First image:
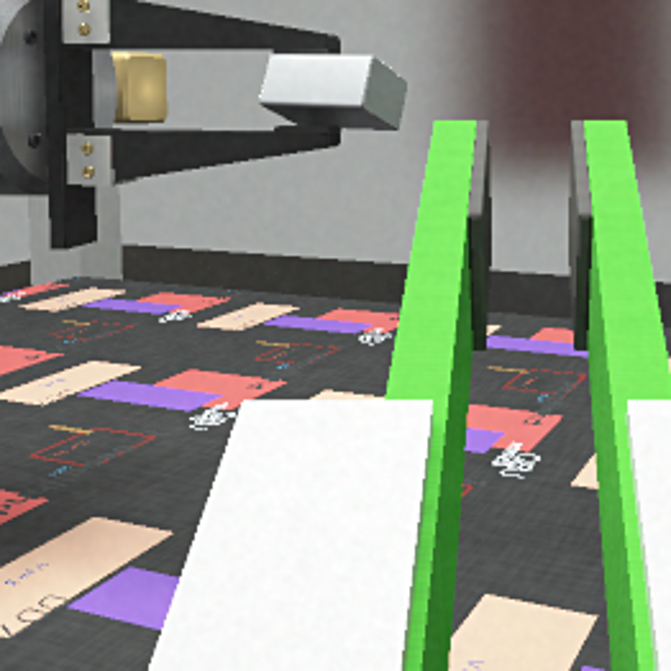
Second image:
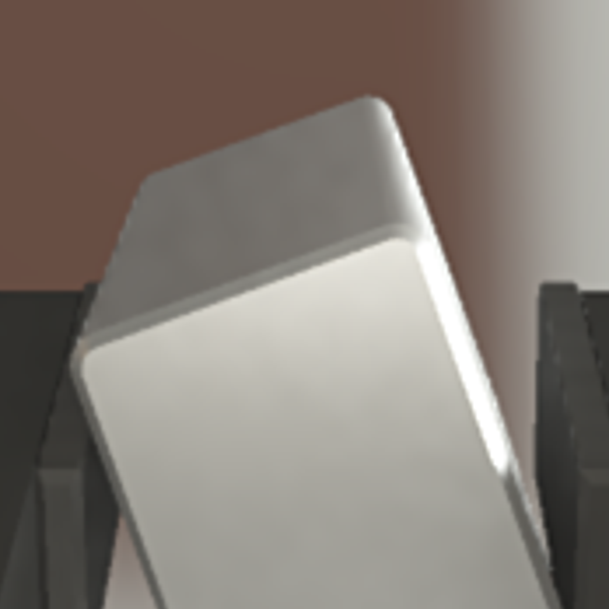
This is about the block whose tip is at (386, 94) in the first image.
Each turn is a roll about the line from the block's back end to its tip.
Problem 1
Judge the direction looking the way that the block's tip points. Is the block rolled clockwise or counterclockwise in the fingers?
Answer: counterclockwise

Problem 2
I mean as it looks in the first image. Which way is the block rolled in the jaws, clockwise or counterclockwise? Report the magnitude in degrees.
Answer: clockwise, 20°

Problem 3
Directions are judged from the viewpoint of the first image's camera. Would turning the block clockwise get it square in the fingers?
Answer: no
